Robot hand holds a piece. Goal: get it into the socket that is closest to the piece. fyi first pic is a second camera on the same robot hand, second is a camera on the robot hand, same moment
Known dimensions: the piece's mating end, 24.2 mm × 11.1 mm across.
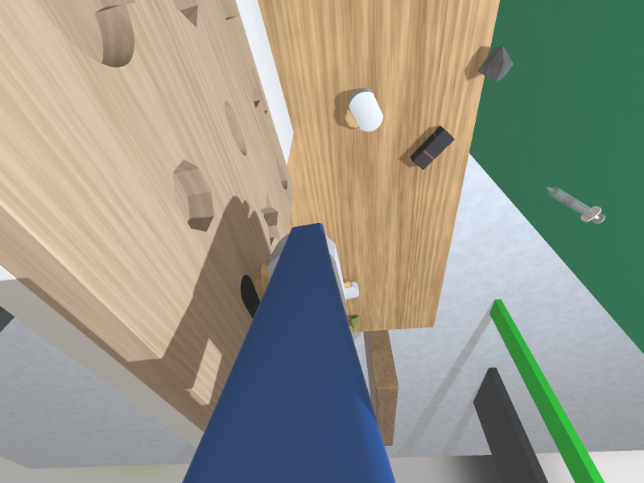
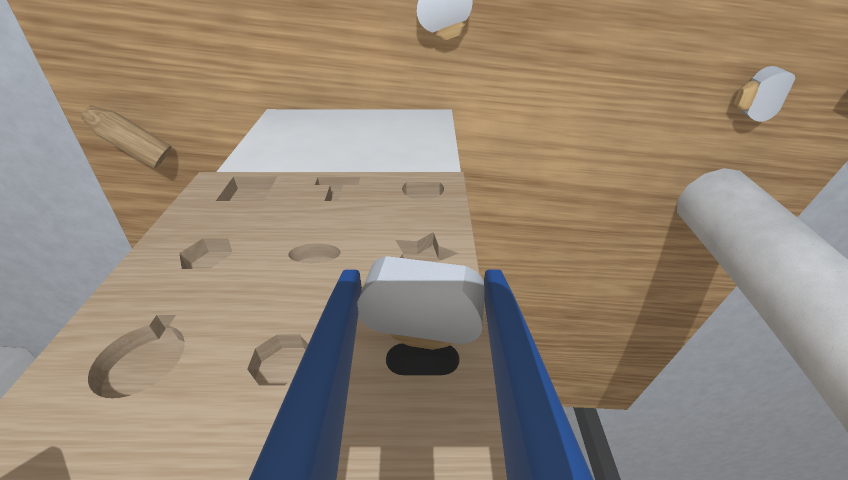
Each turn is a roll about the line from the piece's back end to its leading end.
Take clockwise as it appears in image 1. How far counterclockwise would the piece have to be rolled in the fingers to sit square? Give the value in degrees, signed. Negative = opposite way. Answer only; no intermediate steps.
10
